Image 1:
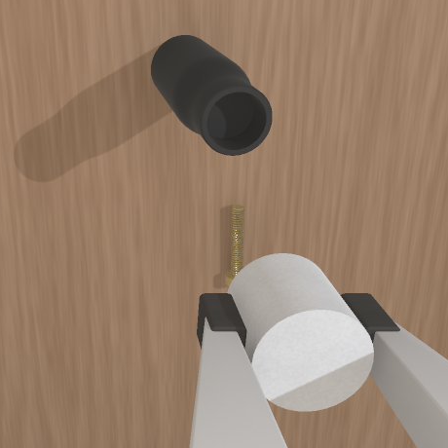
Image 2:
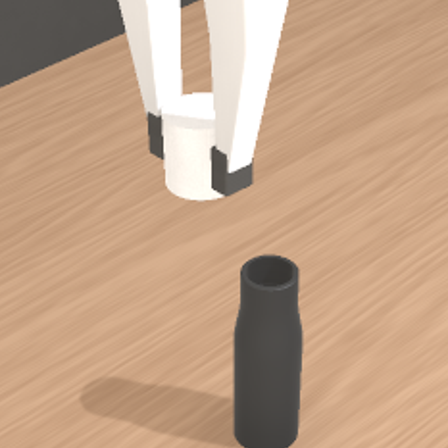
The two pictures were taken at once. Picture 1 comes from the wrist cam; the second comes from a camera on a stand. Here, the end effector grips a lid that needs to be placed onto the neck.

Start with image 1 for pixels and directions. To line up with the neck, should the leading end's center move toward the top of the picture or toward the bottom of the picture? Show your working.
Leading end at (276, 298), neck at (236, 121)
Gap along the axis ≈ 55.1 mm
Pushed straight on, it lands at (223, 213)
Its miss has a component of 92.0 px toward the bottom of the picture
Scale that way ≈ 2.9 px/mm
Offset = 92.0 / 2.9 = 31.7 mm
Final answer: Up
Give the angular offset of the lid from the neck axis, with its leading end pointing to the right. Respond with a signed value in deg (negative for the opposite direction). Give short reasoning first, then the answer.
Leading end at (276, 298)
20 mm back along its center line: (301, 343)
If it were straight, that would be at (305, 344)
The difference has a component of 4.0 px to the left
At about 4.31 px/mm, that's 4.0 / 4.31 = 0.9 mm
Its tail end leans asin(0.9 / 20) = 3° that way, so its leading end points to the right
Final answer: 3
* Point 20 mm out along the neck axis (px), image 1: (255, 140)
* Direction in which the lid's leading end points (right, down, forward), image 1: [0.00, -0.36, 0.93]
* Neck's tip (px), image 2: (269, 271)
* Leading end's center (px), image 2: (203, 181)
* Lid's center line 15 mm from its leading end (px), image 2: (201, 143)
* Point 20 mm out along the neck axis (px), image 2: (271, 230)
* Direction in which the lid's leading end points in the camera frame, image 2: [0.05, 0.78, 0.63]
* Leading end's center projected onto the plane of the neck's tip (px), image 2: (205, 303)
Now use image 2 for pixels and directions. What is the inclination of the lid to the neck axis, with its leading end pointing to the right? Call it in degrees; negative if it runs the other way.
1
